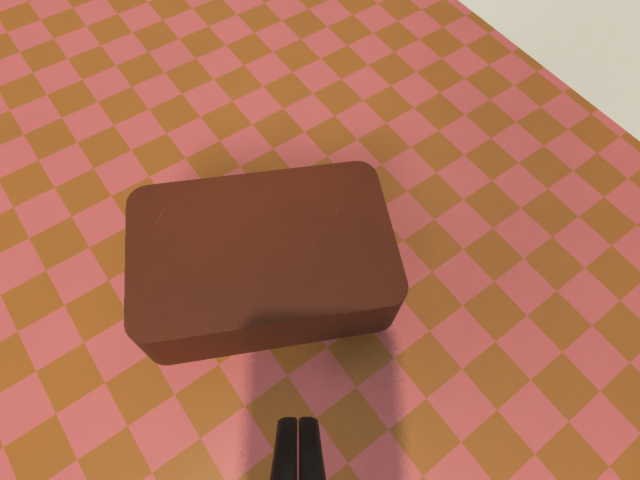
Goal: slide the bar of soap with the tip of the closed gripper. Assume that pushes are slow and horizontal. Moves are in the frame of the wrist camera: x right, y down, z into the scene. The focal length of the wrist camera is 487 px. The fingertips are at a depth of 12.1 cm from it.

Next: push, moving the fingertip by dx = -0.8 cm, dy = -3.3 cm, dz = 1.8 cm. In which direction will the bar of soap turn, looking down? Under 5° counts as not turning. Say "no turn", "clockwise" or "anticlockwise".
no turn

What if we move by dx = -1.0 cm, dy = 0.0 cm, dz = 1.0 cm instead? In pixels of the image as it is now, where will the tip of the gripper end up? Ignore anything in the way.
[264, 409]

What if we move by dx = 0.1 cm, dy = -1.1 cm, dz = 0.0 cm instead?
[300, 379]

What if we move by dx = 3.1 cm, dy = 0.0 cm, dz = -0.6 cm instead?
[426, 433]
